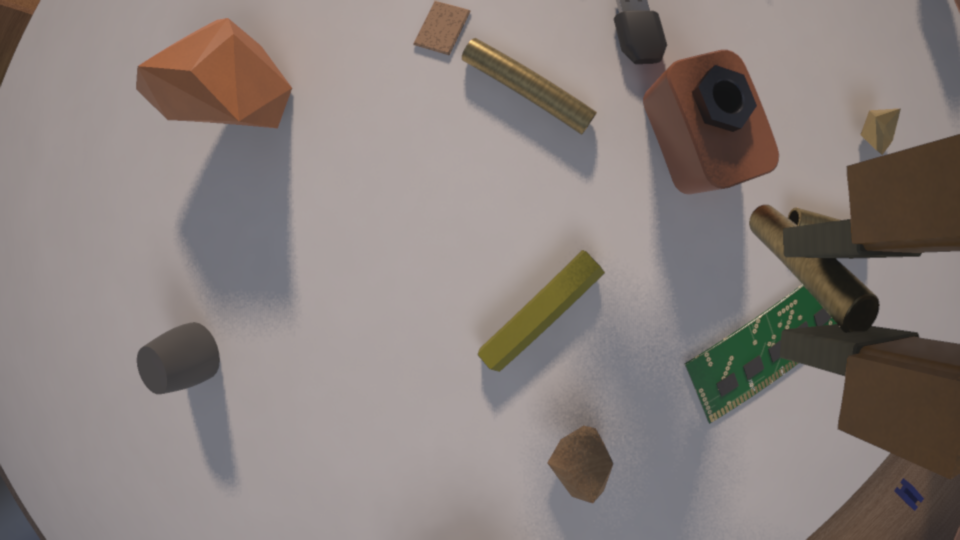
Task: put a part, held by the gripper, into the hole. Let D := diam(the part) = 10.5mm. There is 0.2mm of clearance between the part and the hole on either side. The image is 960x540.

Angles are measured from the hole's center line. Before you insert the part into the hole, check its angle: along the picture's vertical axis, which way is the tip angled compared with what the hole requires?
Up
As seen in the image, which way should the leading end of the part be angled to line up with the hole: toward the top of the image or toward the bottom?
bottom
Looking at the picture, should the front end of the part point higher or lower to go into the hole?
lower
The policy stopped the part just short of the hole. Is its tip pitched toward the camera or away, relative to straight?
Its tip is pitched away from the camera.
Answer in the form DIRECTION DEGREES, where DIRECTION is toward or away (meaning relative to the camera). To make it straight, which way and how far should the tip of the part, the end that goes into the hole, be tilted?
toward 10
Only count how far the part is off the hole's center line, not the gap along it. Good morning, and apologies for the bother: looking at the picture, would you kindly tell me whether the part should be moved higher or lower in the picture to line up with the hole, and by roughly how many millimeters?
Higher, by 39.8 mm
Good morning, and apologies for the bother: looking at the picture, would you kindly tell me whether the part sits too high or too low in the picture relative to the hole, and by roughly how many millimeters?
Too low, by 39.8 mm
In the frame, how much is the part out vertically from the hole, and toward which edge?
39.8 mm, toward the bottom edge
